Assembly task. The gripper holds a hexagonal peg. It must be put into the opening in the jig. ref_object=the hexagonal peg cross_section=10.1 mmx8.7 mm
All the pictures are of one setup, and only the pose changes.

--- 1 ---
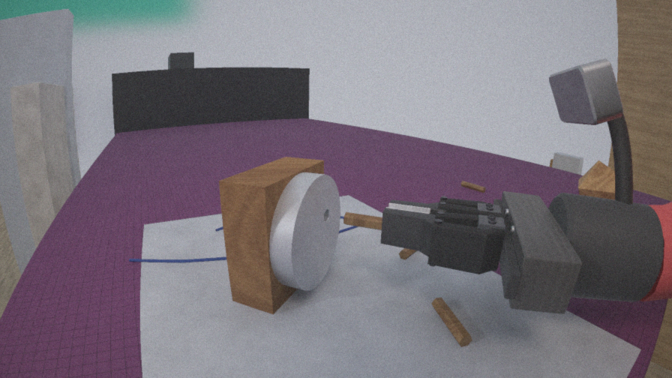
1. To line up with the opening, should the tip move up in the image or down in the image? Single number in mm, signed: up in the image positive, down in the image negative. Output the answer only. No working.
0.0
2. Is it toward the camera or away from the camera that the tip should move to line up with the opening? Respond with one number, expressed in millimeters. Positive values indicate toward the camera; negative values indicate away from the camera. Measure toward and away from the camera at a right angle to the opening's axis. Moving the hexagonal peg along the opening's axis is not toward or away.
0.0
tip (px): [345, 218]
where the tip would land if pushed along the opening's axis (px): [326, 215]

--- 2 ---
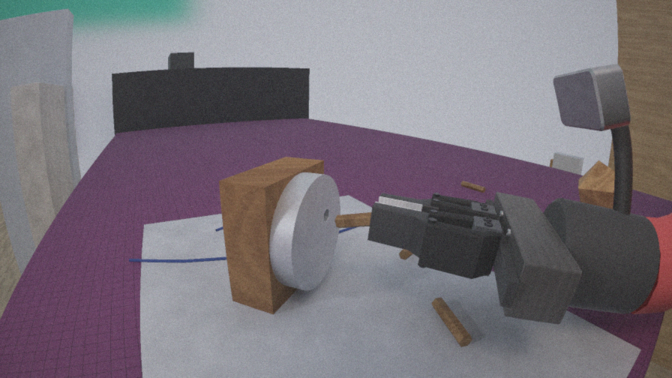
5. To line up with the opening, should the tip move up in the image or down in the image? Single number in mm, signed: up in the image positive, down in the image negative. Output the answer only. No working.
3.2
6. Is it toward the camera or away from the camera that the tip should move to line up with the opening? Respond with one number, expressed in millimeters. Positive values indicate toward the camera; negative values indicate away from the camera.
-6.5
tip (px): [338, 221]
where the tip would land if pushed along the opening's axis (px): [322, 219]

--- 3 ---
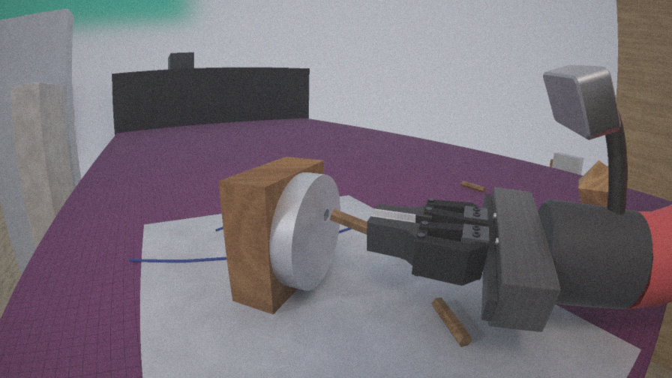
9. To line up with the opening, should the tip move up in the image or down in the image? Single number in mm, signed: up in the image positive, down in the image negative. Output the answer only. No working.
-1.3
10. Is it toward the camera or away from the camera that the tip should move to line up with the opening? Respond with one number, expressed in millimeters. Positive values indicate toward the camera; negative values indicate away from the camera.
-4.5
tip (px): [332, 214]
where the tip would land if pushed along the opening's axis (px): [324, 213]

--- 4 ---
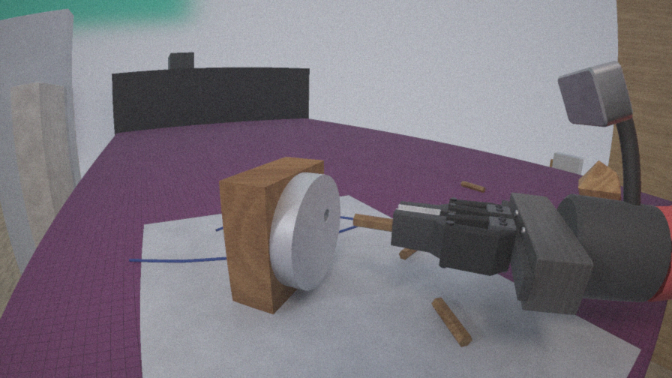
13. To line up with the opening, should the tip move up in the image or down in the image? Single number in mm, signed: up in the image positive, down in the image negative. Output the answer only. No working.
0.0
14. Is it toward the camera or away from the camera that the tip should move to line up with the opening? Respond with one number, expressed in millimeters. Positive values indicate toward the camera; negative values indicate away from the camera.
0.0
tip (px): [354, 219]
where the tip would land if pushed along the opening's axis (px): [326, 215]

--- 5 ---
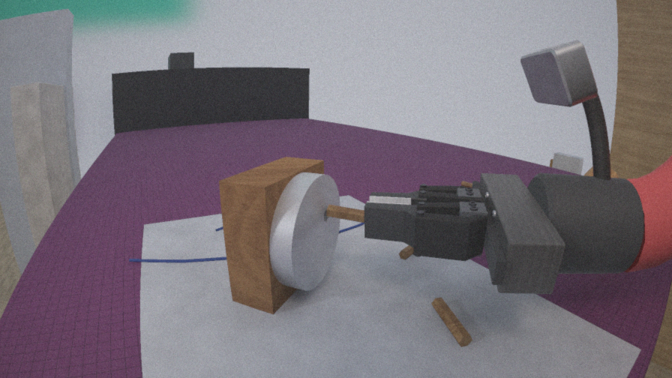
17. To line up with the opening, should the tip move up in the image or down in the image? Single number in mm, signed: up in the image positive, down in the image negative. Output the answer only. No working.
-3.8
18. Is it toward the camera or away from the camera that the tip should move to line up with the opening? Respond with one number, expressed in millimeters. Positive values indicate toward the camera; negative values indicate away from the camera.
-1.4
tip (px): [328, 210]
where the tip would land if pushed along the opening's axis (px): [326, 210]

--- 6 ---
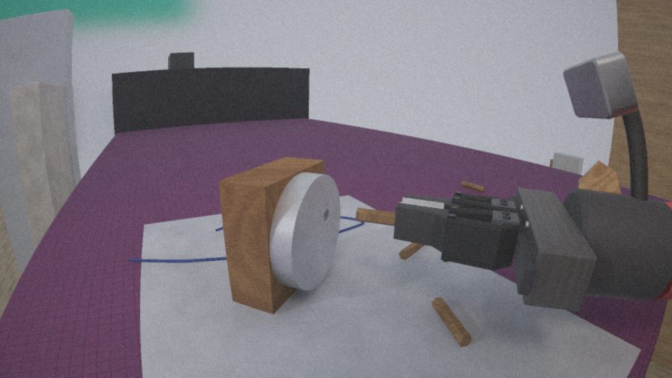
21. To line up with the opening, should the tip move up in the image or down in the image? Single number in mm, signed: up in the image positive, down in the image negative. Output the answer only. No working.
-4.3
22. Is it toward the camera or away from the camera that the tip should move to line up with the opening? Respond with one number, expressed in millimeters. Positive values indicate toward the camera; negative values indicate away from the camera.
-2.4
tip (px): [357, 214]
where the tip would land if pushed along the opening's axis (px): [326, 209]

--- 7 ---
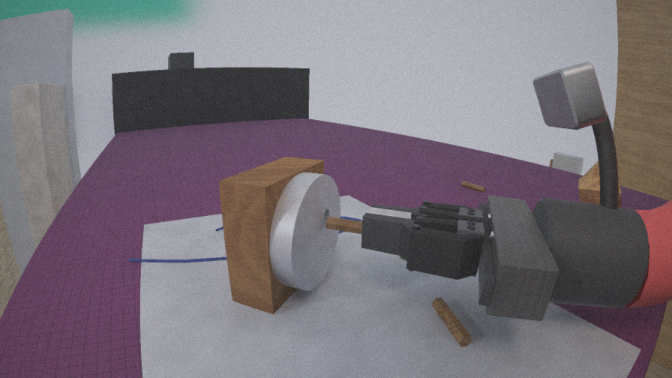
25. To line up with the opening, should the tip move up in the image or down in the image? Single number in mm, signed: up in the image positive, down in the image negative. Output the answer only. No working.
5.2
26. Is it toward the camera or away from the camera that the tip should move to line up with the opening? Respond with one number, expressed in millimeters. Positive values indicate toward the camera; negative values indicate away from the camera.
-0.2
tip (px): [328, 222]
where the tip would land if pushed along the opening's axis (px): [325, 222]
